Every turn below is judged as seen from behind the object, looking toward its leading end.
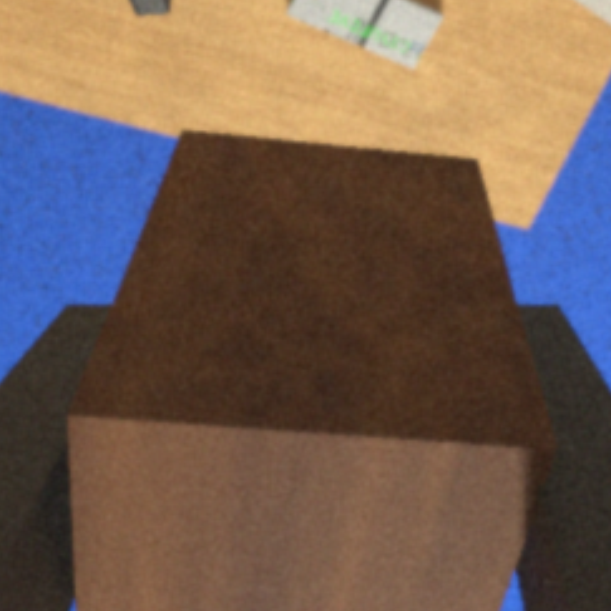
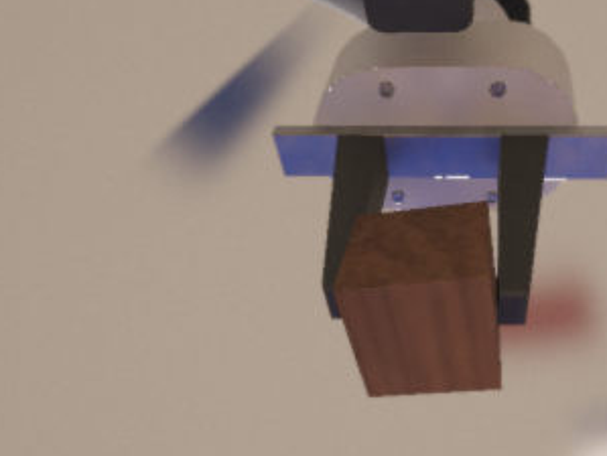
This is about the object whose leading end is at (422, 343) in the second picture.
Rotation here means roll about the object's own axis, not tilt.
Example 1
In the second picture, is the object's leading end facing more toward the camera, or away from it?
Toward

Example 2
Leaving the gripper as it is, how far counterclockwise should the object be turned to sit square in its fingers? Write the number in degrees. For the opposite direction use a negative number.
8

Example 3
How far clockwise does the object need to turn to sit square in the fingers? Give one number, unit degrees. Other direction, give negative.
-8
